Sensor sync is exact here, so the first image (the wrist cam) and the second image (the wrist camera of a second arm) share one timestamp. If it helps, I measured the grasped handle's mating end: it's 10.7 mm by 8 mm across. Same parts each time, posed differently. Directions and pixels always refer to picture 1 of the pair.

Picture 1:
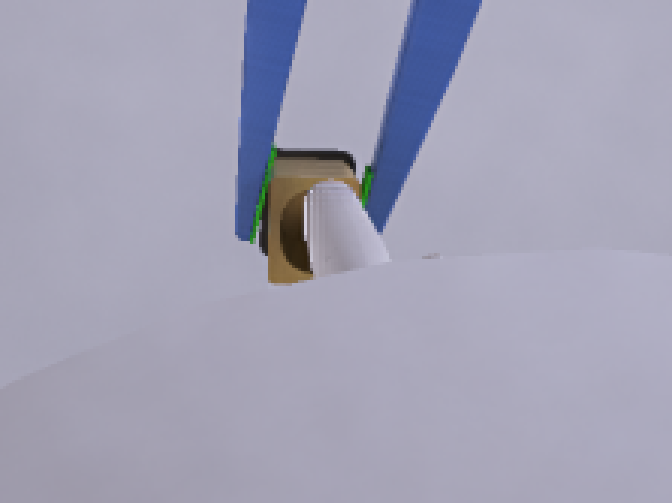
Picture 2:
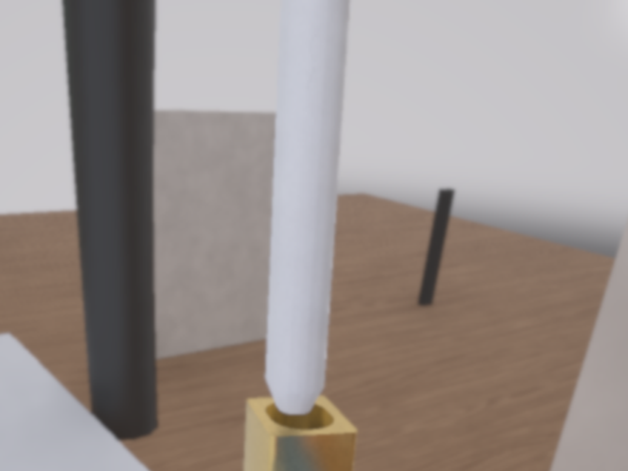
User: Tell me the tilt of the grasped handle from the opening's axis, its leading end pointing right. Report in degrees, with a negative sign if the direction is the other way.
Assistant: -0.4
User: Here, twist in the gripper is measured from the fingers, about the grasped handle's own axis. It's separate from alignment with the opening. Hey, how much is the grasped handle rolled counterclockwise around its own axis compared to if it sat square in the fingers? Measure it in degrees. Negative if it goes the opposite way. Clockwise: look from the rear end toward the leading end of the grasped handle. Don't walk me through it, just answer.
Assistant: -0.8
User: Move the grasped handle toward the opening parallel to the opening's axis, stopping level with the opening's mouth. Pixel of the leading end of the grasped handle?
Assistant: (328, 210)
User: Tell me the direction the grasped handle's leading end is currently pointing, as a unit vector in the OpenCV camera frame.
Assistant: [0.00, 0.01, 1.00]

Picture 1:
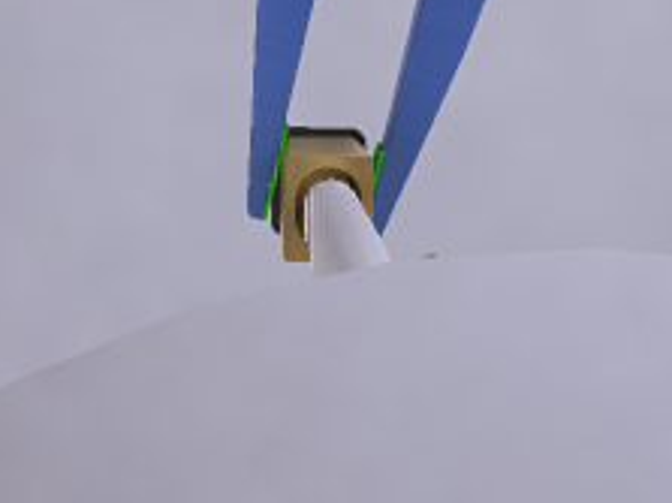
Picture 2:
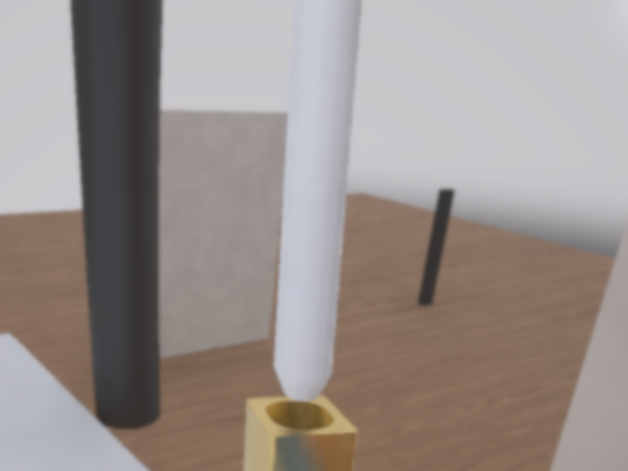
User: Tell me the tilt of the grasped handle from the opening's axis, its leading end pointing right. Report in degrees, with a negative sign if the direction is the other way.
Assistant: 0.0
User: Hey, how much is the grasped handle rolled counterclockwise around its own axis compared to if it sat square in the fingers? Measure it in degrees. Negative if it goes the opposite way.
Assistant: 0.0
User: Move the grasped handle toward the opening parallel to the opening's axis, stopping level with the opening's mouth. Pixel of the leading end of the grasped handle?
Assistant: (328, 209)
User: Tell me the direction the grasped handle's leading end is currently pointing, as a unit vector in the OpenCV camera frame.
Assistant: [0.00, 0.01, 1.00]

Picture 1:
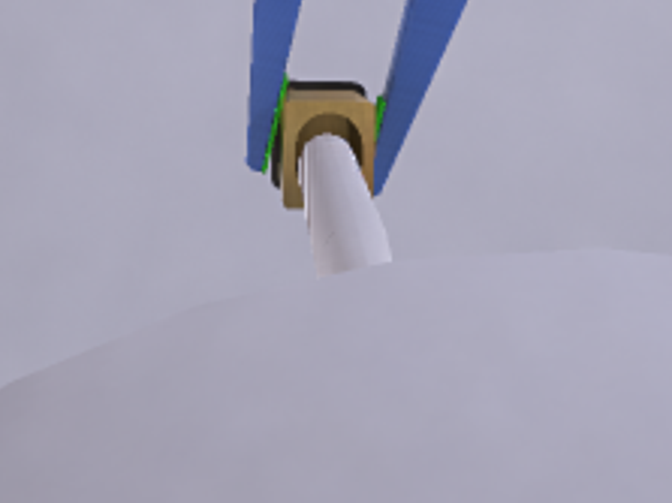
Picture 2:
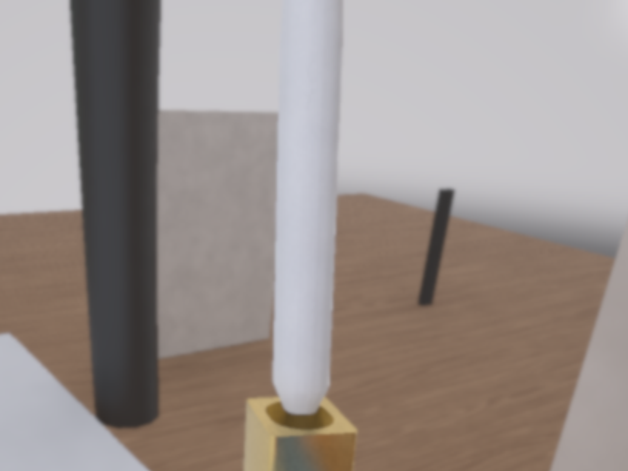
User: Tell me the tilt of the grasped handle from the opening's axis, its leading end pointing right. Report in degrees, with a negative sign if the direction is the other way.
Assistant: -0.4
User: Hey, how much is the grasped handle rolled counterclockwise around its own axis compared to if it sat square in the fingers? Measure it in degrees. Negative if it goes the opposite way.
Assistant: 0.0
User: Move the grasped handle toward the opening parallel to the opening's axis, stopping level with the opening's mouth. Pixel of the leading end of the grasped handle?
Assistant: (325, 164)
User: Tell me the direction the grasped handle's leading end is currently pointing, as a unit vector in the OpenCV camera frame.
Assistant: [-0.01, -0.08, 1.00]

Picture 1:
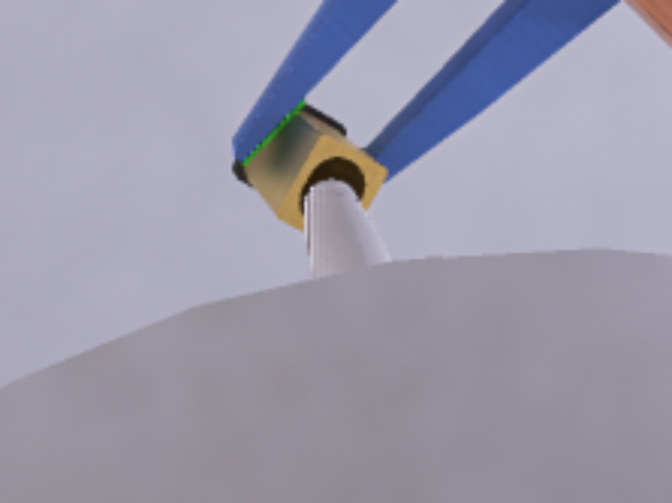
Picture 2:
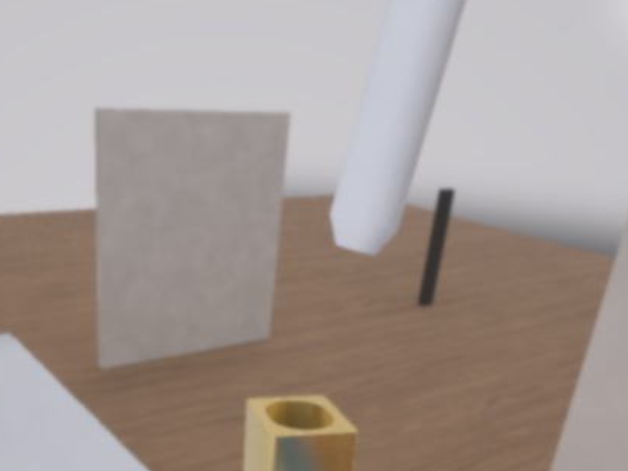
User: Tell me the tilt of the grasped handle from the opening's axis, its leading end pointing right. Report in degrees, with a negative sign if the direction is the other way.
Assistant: 9.9
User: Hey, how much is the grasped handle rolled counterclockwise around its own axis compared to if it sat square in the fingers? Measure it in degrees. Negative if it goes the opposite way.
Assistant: -1.6
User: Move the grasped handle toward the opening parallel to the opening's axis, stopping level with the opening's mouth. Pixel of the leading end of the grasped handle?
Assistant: (295, 176)
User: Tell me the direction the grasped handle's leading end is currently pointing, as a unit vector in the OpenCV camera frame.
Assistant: [0.00, 0.01, 1.00]

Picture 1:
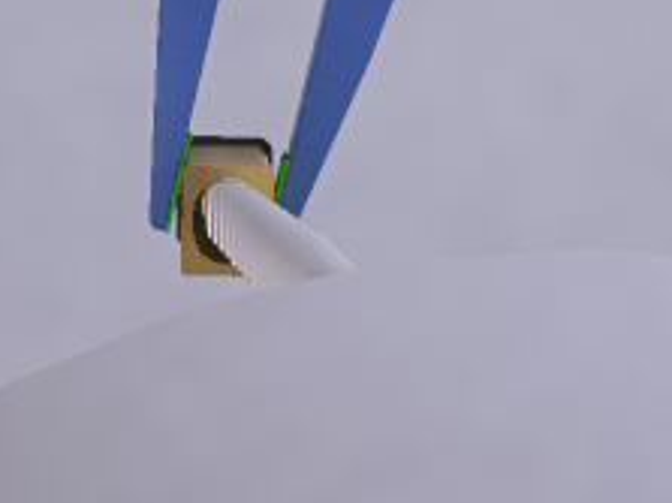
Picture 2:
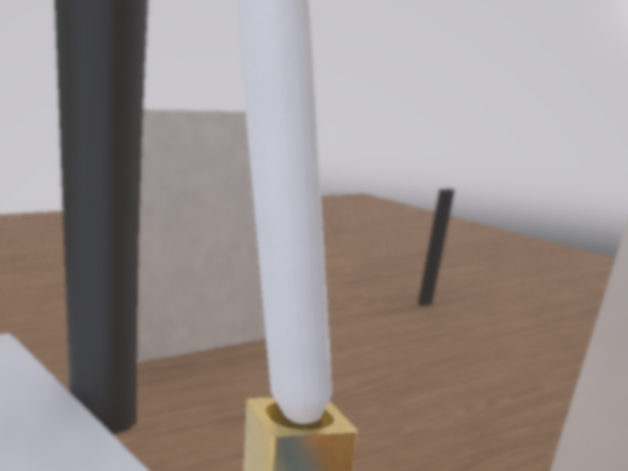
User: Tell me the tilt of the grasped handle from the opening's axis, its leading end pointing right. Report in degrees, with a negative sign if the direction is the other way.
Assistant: -8.0
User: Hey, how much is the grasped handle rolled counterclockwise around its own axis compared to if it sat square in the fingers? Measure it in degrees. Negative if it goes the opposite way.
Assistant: 13.4
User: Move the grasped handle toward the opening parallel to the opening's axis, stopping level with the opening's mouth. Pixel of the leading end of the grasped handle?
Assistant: (227, 210)
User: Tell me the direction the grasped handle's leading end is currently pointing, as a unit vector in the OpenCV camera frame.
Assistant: [-0.18, 0.01, 0.98]

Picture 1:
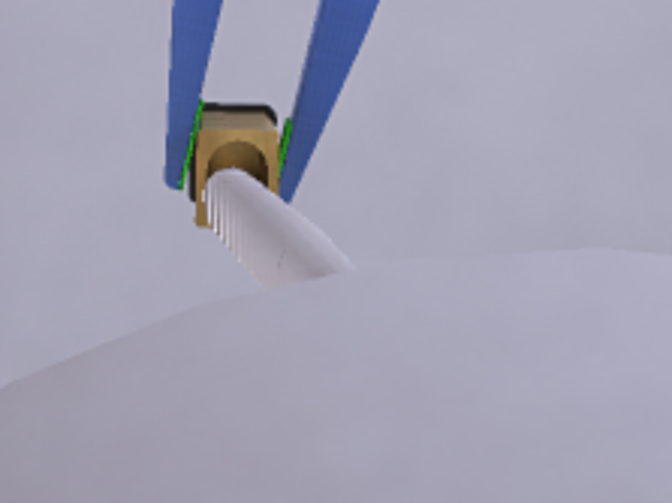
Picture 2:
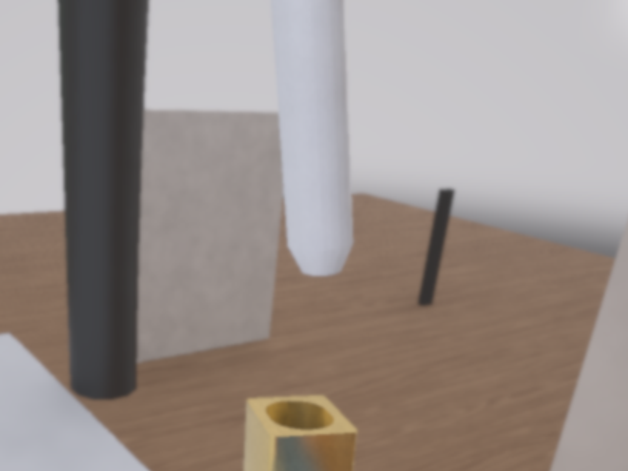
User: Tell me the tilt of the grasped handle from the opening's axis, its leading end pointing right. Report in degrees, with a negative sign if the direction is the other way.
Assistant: -7.7
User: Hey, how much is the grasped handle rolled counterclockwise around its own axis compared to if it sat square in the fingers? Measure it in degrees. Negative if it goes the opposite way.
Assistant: 13.8
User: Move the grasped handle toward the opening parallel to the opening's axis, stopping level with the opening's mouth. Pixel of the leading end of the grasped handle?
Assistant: (225, 180)
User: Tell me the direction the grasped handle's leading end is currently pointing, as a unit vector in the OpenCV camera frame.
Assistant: [-0.18, -0.01, 0.98]
